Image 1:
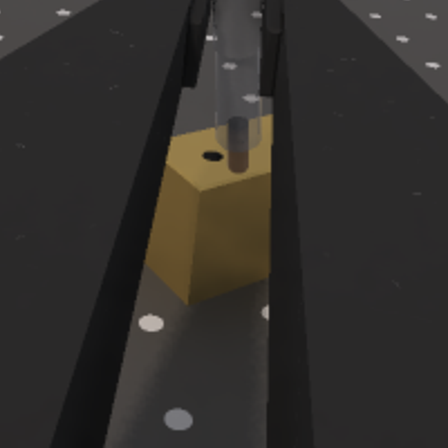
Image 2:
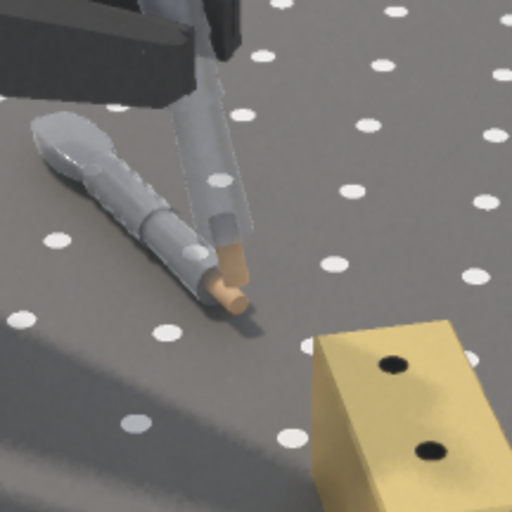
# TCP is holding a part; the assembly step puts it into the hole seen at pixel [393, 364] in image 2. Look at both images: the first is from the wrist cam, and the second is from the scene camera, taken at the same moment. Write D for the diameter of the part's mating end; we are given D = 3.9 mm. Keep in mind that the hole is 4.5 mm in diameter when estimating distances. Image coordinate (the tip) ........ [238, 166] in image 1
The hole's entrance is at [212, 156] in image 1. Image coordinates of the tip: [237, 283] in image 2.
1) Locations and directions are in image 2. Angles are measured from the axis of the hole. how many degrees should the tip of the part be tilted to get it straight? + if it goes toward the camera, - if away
-12°

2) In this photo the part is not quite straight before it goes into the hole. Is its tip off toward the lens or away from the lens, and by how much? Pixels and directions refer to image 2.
Toward the lens, 12°

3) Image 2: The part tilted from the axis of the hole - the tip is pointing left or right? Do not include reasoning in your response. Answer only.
Right

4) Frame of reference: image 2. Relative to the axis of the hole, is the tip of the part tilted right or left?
Right

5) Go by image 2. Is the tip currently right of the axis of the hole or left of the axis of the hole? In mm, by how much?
Left, 23 mm

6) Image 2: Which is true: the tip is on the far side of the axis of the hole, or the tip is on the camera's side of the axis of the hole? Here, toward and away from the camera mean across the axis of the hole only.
Far side

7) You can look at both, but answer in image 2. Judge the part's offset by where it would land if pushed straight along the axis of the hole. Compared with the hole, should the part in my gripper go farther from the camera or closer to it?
It should go closer to the camera.
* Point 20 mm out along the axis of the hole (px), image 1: [222, 68]
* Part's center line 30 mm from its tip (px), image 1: [237, 36]
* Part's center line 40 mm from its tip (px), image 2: [176, 24]
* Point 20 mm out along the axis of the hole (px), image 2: [397, 251]
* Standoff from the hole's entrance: 11 mm
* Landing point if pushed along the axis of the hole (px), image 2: [237, 341]
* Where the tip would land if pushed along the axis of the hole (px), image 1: [232, 217]
